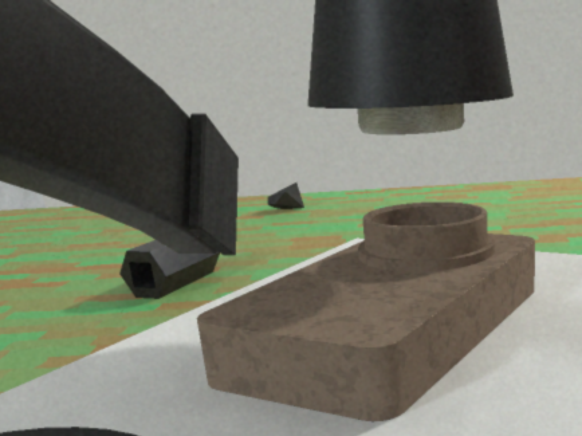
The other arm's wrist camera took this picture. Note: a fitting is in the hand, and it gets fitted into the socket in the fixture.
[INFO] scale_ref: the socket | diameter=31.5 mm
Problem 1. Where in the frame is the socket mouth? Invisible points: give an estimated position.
[424, 213]

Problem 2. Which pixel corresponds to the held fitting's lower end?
[411, 129]

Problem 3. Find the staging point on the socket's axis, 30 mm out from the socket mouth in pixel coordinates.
[419, 105]

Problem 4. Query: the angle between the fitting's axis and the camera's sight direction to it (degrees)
85 deg

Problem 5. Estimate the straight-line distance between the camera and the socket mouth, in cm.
20.7 cm

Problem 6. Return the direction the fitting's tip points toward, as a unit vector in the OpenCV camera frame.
[0.05, 0.93, 0.36]

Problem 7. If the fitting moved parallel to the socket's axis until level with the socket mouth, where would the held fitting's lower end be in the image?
[416, 210]

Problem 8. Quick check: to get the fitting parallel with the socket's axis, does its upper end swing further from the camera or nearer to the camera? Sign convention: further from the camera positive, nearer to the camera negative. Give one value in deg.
1
